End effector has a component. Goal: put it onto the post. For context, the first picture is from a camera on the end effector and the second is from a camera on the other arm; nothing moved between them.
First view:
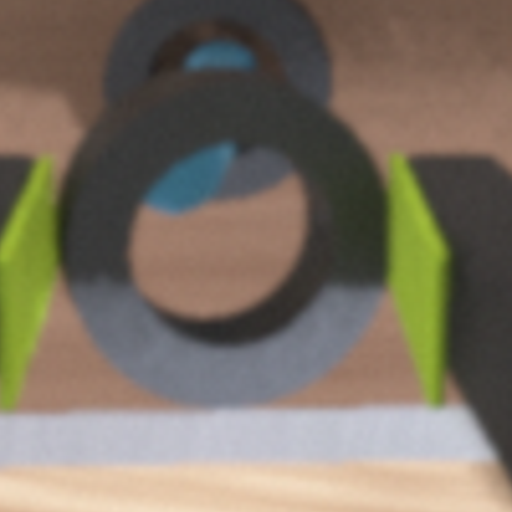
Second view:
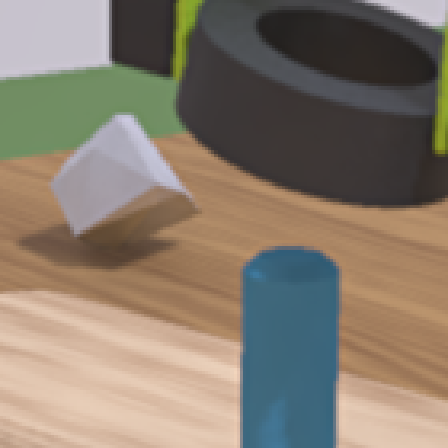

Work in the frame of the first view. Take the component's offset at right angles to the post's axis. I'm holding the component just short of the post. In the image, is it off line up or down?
down
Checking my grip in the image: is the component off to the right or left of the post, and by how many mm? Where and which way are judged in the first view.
Right, 5.2 mm
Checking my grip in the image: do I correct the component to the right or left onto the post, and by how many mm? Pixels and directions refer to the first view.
Left, 5.2 mm
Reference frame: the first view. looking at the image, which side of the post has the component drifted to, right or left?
right
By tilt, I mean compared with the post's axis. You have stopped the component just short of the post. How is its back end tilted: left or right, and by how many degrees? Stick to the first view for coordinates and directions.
Right, 17°
